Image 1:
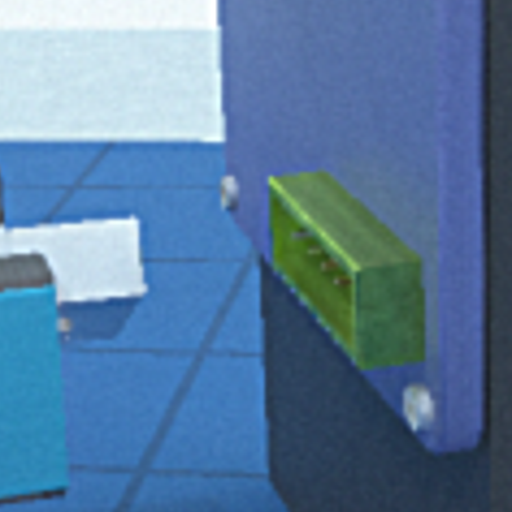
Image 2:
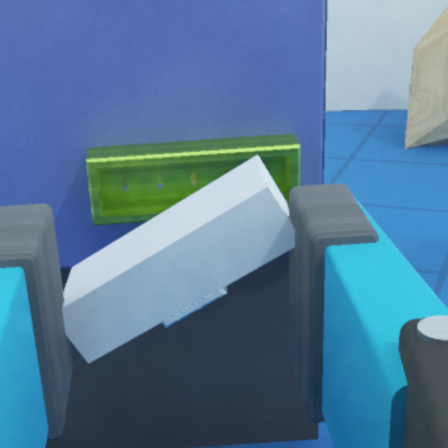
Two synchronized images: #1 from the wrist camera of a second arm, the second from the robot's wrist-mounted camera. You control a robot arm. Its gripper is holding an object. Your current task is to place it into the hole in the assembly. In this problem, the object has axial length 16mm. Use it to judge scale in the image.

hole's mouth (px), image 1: [310, 267]
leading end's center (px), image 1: [126, 282]
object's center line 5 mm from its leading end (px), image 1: [84, 286]
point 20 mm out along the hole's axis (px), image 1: [142, 289]
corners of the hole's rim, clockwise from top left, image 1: [270, 192], [352, 277], [354, 352], [273, 258]
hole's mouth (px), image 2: [194, 186]
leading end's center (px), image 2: [177, 235]
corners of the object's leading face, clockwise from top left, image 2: [72, 266], [257, 154], [286, 202], [103, 308]
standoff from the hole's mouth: 21.1 mm
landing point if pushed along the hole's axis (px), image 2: [173, 189]
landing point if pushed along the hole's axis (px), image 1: [301, 259]
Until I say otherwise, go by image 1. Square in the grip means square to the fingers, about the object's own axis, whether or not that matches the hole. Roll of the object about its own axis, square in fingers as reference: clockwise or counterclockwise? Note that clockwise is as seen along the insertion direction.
counterclockwise
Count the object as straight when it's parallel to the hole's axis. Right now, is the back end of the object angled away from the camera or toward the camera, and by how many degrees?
Away from the camera, 3 degrees
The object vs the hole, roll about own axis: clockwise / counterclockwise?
counterclockwise
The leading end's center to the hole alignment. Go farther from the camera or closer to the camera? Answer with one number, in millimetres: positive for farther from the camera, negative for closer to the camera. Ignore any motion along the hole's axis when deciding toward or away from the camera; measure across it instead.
-3.6
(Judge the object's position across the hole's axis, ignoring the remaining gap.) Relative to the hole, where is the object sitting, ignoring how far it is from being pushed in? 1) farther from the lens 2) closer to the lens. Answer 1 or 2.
1
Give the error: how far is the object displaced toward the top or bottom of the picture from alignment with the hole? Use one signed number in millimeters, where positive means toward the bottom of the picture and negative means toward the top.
-1.0 mm
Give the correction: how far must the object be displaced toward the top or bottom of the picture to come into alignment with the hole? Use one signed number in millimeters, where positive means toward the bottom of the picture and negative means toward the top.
+1.0 mm
